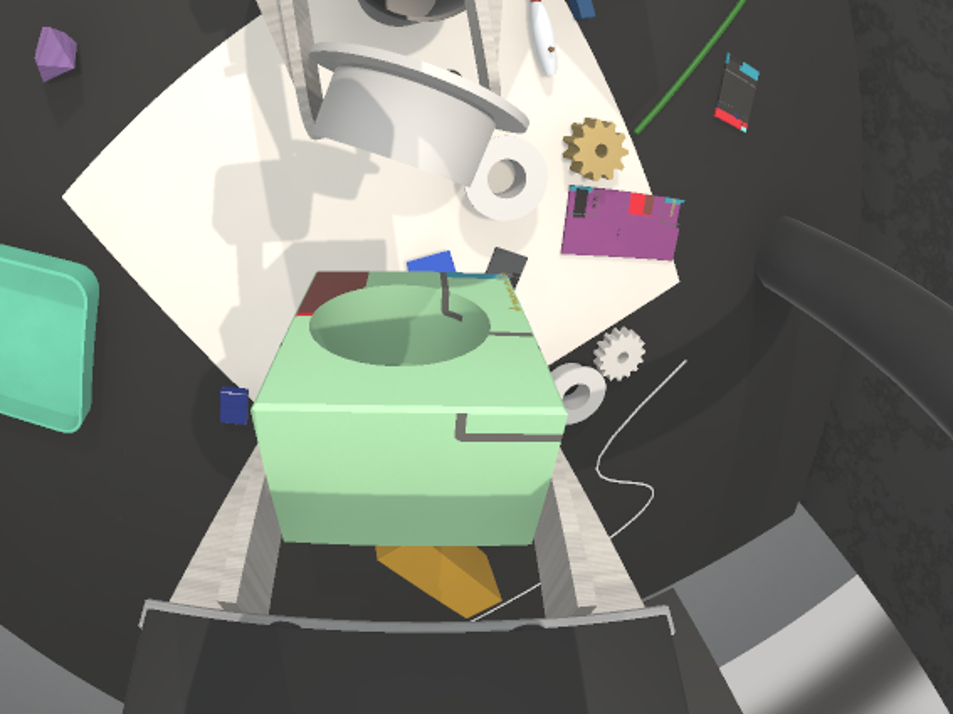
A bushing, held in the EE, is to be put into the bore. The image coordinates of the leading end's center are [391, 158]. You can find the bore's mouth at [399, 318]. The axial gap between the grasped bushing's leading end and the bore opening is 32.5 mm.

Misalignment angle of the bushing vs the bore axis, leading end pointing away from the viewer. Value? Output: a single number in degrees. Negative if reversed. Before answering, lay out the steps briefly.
If it were straight, the bushing would be seen about 83° from end-on
It's seen about 89° from end-on
Its rear end leans 89 - 83 = 6° away from the viewer, so its leading end points toward the viewer
So: -6

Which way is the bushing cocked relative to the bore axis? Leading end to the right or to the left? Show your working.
Leading end at [391, 158]
10 mm back along its center line: [406, 118]
If it were straight, that would be at [391, 116]
The difference has a component of 15.0 px to the right
At about 4.48 px/mm, that's 15.0 / 4.48 = 3.3 mm
Its rear end leans asin(3.3 / 10) = 19° that way, so its leading end points to the left
So: Left

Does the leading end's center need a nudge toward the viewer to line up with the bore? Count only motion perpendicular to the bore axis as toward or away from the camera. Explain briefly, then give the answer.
Leading end at [391, 158], bore at [399, 318]
Gap along the axis ≈ 32.5 mm
Pushed straight in, it lands at [391, 286]
Its miss has a component of 32.2 px away from the viewer
Scale that way ≈ 1.72 px/mm
Offset = 32.2 / 1.72 = 18.7 mm
So: Yes
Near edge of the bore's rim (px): [400, 366]
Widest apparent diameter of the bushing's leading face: 167 px
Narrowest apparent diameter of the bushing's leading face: 4 px
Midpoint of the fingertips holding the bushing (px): [404, 121]
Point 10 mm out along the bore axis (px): [400, 276]
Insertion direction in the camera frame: [-0.02, 0.81, 0.59]
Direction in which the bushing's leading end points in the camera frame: [-0.35, 0.82, 0.44]
